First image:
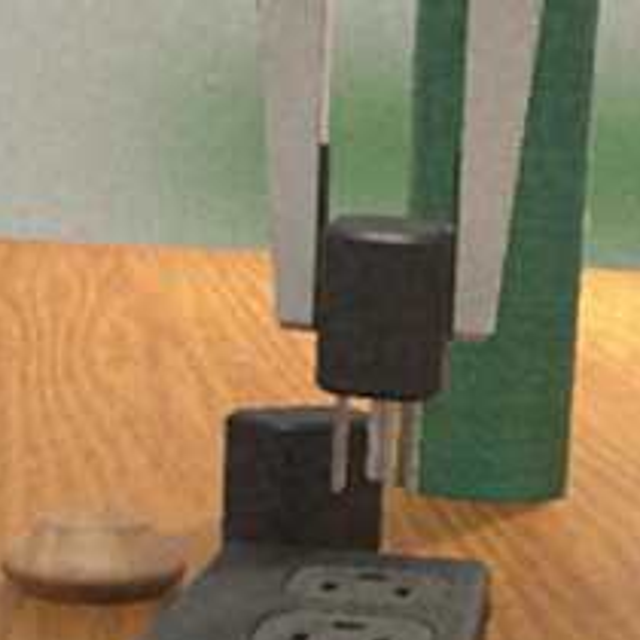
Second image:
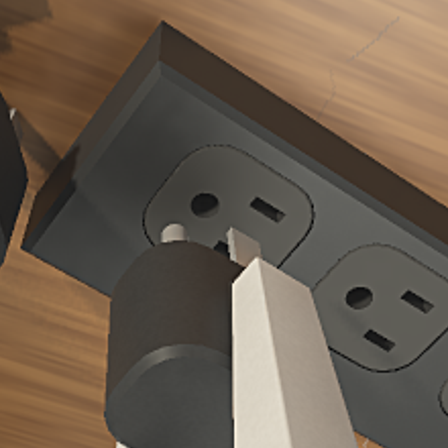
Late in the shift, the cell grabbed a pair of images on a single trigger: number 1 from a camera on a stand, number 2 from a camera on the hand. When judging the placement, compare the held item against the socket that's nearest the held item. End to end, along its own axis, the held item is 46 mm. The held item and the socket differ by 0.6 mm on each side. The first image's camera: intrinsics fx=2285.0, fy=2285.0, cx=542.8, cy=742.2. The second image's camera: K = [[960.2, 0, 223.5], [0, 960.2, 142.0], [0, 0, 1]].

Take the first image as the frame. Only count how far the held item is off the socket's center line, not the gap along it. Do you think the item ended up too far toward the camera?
No
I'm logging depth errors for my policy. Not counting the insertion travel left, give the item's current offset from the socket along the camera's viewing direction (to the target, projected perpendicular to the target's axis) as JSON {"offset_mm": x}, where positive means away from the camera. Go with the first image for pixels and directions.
{"offset_mm": 7.0}
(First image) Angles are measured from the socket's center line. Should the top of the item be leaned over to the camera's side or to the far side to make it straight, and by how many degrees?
To the far side, 2.7 degrees.
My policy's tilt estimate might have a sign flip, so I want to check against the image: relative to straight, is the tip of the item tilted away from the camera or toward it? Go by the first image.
The tip is tilted away from the camera.
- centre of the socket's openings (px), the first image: (368, 583)
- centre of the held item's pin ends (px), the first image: (376, 486)
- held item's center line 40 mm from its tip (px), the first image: (388, 259)
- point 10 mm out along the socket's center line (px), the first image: (371, 528)
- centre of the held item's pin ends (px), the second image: (200, 248)
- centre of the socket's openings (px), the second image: (228, 219)
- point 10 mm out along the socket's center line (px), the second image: (230, 246)
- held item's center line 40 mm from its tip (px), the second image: (214, 399)
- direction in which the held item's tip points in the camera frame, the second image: [-0.07, -0.47, 0.88]
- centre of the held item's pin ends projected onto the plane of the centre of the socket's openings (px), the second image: (200, 203)
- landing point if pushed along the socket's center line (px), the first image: (372, 576)
